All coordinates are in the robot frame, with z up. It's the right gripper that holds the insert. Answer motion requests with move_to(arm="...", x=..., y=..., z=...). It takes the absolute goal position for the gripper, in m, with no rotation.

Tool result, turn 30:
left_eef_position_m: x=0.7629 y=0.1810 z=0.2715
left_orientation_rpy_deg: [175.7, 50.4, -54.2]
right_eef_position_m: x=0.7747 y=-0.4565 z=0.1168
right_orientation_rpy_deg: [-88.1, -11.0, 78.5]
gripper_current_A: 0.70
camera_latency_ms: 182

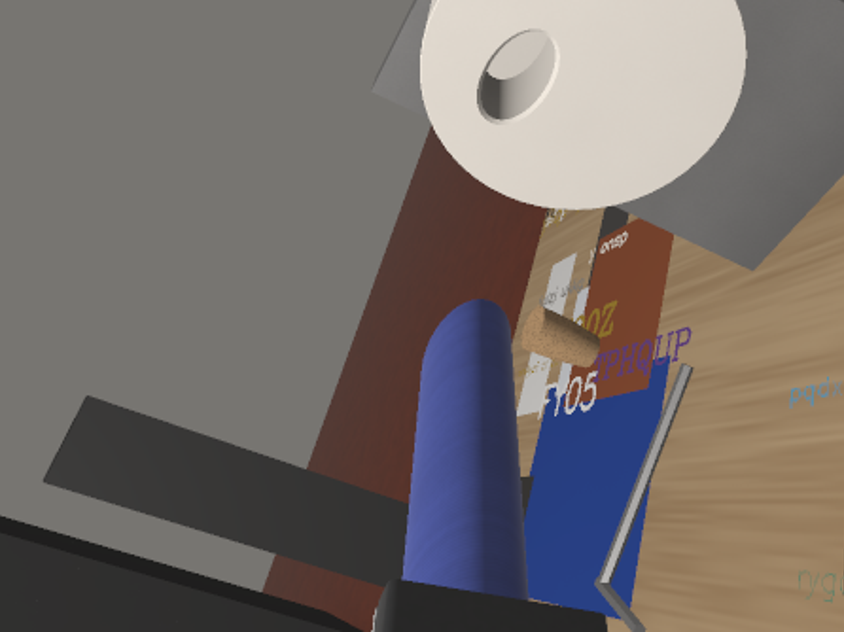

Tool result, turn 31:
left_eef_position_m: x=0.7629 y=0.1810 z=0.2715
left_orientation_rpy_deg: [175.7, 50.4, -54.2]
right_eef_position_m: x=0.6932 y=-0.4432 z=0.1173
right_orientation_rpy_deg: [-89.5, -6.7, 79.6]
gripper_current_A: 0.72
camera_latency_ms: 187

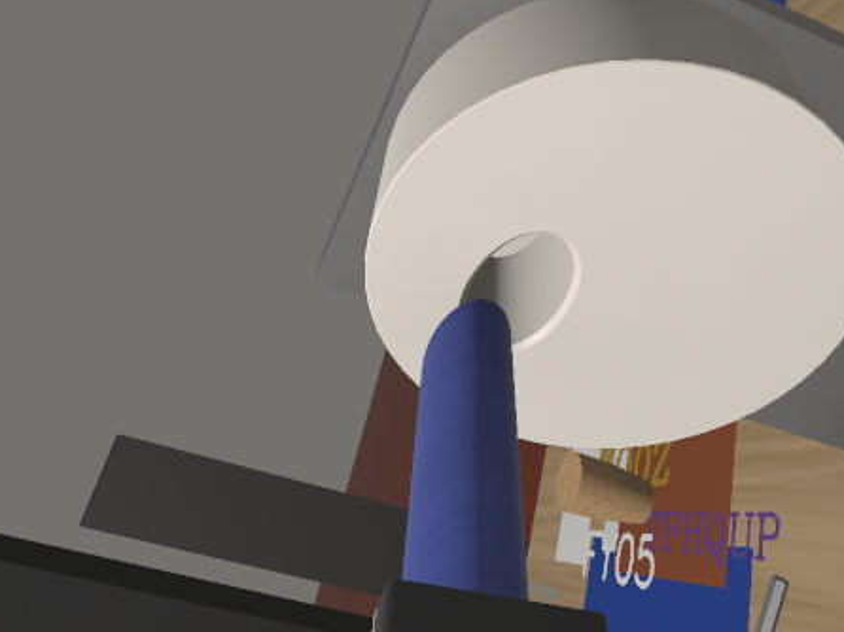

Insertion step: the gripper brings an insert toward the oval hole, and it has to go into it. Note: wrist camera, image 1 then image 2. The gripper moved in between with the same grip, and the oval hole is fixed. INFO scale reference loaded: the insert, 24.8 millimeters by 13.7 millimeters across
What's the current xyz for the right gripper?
x=0.6932 y=-0.4432 z=0.1173
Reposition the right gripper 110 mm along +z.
move_to(arm="right", x=0.6932, y=-0.4432, z=0.2273)
